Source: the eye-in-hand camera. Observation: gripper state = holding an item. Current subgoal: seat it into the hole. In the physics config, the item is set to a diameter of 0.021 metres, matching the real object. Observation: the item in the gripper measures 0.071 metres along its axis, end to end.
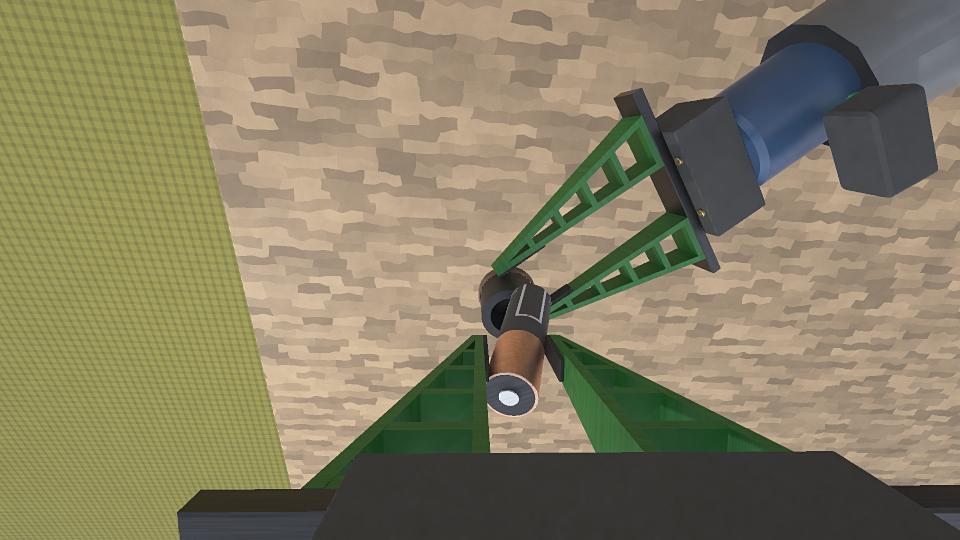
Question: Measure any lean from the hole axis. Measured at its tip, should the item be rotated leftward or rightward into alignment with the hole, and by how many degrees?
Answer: Leftward, 13°

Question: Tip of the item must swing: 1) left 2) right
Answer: 1

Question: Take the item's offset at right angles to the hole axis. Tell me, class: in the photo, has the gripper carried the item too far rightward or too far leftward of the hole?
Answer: It has carried it too far rightward.

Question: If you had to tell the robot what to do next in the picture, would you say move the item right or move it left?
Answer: I'd say move it left.

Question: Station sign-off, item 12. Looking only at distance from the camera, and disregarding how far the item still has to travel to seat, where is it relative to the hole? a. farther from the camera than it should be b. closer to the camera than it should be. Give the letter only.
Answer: b

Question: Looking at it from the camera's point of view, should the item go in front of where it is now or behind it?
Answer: behind
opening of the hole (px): (510, 316)
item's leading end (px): (530, 301)
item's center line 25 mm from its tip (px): (524, 328)
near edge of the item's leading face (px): (527, 283)
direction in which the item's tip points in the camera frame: [0.23, -0.42, 0.88]
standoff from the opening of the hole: 6.7 mm
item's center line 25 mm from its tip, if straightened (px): (537, 327)
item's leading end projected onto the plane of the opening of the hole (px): (529, 295)
